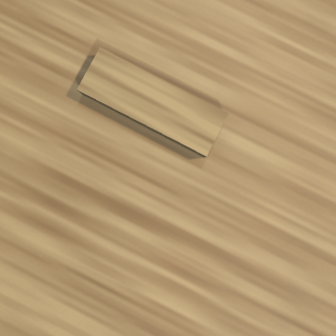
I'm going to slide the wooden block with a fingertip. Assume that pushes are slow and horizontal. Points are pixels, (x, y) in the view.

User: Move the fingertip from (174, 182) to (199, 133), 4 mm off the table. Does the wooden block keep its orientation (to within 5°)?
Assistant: No
